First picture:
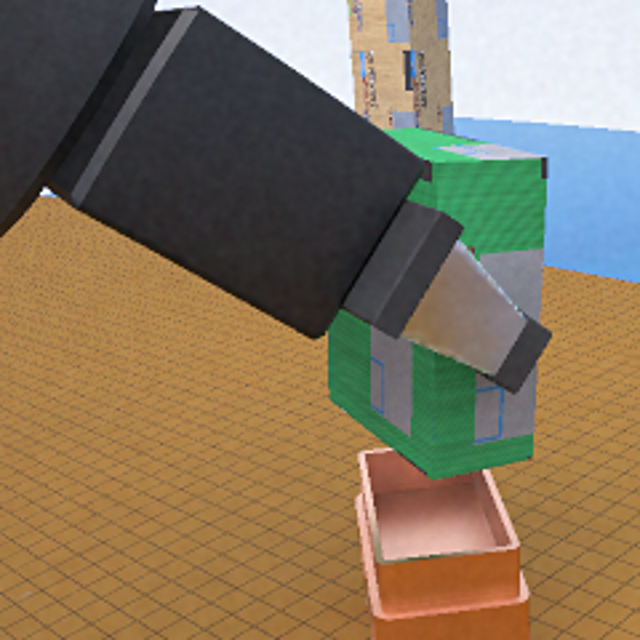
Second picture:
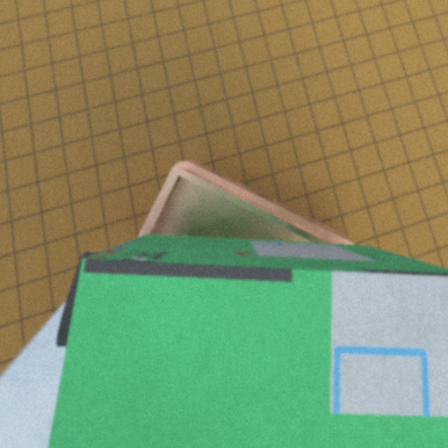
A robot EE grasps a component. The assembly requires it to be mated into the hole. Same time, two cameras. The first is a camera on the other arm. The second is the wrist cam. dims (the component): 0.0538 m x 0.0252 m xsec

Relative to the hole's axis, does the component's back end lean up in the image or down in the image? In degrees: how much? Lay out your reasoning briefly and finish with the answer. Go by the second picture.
Leading end at (255, 300)
50 mm back along its center line: (271, 352)
If it were straight, that would be at (264, 383)
The difference has a component of 30.7 px up in the image
At about 7.99 px/mm, that's 30.7 / 7.99 = 3.8 mm
Its back end leans asin(3.8 / 50) = 4° that way, so its leading end points down in the image
Final answer: up, 4°
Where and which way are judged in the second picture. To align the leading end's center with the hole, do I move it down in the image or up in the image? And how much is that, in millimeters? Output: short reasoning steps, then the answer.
Leading end at (255, 300), hole at (247, 275)
Gap along the axis ≈ 19.0 mm
Pushed straight in, it lands at (253, 282)
Its miss has a component of 7.0 px down in the image
Scale that way ≈ 4.29 px/mm
Offset = 7.0 / 4.29 = 1.6 mm
Final answer: up, 1.6 mm
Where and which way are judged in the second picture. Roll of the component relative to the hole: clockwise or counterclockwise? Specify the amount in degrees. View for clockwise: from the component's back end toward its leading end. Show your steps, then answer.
Across its leading end, its midline runs from (139, 294) to (367, 304)
Matched to the hole, that would run from (153, 247) to (360, 354)
So it's rolled about 21° counterclockwise
Final answer: counterclockwise, 21°
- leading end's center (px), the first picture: (424, 427)
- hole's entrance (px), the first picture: (431, 495)
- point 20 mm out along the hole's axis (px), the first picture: (426, 419)
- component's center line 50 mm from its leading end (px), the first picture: (427, 217)
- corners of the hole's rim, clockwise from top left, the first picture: (364, 453), (470, 441), (512, 545), (384, 560)
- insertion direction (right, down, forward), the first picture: [0.05, 0.87, 0.49]
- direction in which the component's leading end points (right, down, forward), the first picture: [-0.02, 0.89, 0.46]
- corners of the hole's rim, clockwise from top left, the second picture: (178, 175), (365, 268), (324, 386), (125, 282)
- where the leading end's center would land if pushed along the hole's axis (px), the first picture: (429, 499)
